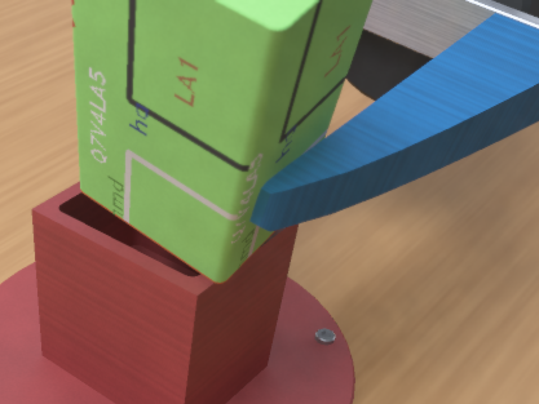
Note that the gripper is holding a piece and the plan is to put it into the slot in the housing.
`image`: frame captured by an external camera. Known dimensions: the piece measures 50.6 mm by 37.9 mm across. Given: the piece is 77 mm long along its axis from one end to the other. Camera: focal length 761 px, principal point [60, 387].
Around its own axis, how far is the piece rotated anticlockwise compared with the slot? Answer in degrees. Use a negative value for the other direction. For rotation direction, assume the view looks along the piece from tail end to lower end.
1
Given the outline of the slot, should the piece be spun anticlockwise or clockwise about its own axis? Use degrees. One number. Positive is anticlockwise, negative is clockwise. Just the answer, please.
-1
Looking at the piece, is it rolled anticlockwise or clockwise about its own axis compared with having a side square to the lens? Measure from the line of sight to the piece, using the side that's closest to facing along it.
Clockwise
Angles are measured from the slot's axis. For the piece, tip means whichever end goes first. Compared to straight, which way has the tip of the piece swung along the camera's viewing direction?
Away from the camera
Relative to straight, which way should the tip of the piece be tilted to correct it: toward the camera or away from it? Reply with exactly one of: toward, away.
toward
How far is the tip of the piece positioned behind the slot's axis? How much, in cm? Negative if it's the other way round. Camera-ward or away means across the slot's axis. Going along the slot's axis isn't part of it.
-0.47
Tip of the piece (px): [189, 194]
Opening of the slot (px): [163, 212]
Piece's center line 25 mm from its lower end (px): [199, 127]
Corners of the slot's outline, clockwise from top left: [54, 208], [139, 158], [276, 217], [193, 279]
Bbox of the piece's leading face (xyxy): [76, 113, 306, 287]
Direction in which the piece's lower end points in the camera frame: [0.05, 0.44, 0.89]
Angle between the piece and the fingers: 104 deg
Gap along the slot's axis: 0.92 cm
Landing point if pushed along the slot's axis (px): [186, 223]
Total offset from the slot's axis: 0.83 cm
